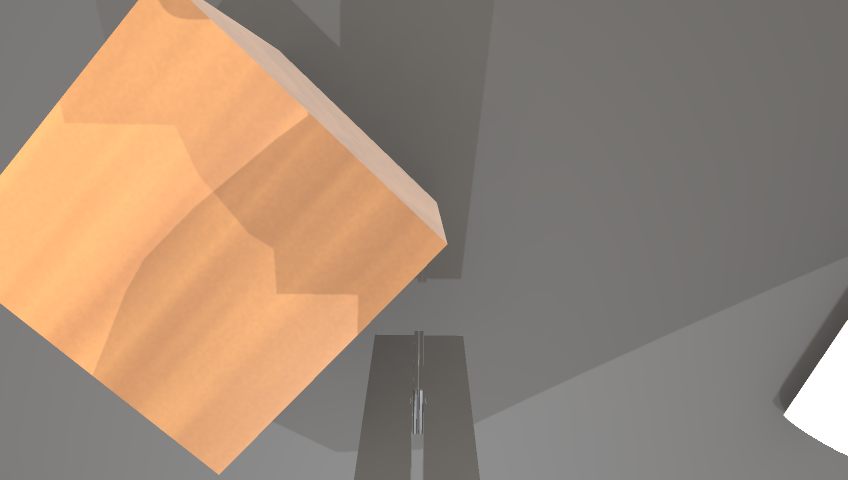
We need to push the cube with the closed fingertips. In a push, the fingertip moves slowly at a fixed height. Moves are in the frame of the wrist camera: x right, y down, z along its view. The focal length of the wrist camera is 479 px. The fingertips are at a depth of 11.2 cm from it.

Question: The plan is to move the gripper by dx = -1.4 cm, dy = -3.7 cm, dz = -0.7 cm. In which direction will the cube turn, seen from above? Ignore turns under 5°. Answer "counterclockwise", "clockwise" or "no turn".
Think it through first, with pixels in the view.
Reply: The push goes from (418, 352) to (353, 188).
In the view, it goes mostly up.
The center of mass is at (254, 221). Projected to the push's height, it's at (266, 215).
The push's line passes right of the center of mass.
Pushing up, right of the center of mass, turns it counterclockwise.
Answer: counterclockwise
